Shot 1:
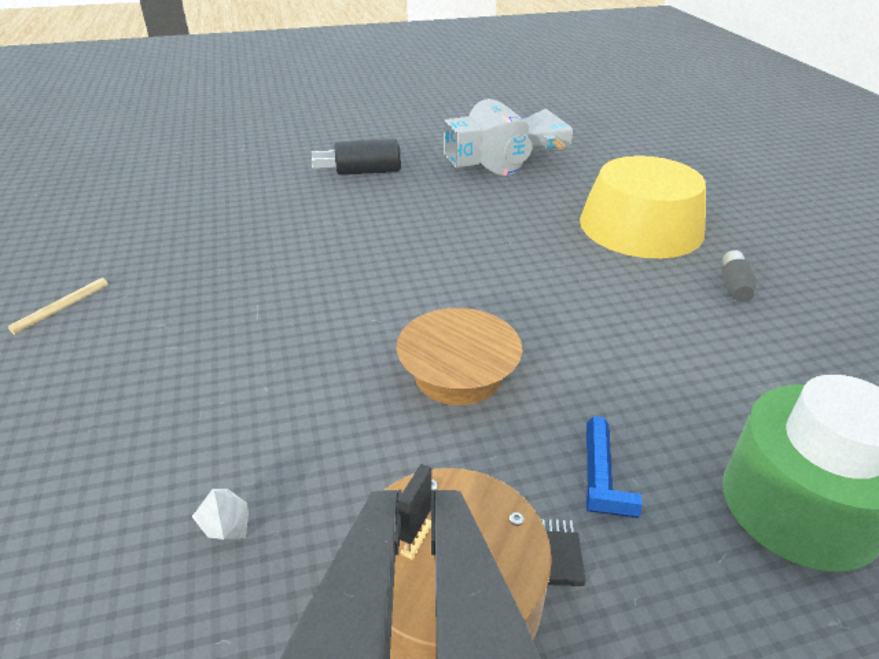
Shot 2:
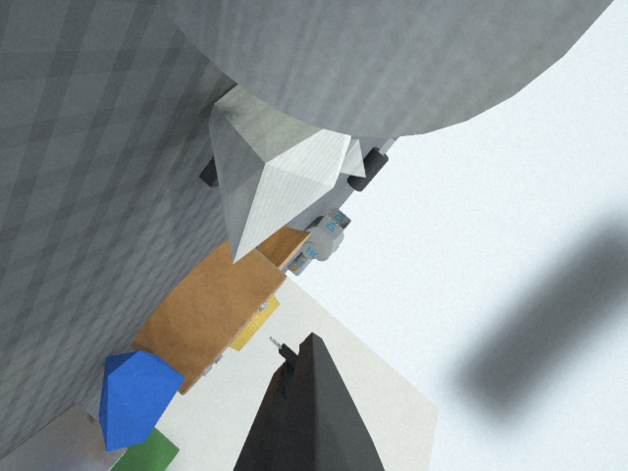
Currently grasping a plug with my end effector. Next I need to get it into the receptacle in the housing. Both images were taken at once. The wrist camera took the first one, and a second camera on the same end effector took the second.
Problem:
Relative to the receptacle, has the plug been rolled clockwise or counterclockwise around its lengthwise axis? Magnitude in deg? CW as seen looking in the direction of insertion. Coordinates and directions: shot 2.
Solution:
0°
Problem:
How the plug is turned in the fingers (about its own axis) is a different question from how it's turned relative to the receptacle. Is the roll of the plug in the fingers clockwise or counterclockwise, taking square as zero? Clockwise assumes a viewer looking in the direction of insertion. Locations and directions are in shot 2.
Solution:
Clockwise
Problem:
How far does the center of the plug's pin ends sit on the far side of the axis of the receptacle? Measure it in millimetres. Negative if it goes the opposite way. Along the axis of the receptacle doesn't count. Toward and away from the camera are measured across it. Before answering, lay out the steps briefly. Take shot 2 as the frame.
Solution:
Shot 2: tip at [270, 337], receptacle at [257, 316]
Shot 1: tip at [416, 535], receptacle at [417, 536]
Let g be the gap along the axis, d the offset away from shot 2's camera, and s the offset downward in shot 2
s ≈ 3.1 mm
In shot 2 it looks 9.3 mm out along the axis: 1.0 g + 0.01 d = 9.3
In shot 1 it looks 0.1 mm out along the axis: 0.55 g + 0.71 d - 0.43 s = 0.1
Solving: g = 9.4 mm, d = -5.2 mm
=> -5.2
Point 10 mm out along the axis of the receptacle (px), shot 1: [416, 516]
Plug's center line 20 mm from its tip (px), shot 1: [415, 493]
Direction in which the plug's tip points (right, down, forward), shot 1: [-0.01, 0.78, 0.63]
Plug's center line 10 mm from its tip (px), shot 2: [289, 354]
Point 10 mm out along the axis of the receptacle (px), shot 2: [275, 332]
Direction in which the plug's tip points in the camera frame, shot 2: [-0.76, -0.65, 0.04]
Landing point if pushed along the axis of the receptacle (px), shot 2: [252, 322]
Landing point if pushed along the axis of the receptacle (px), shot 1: [417, 553]
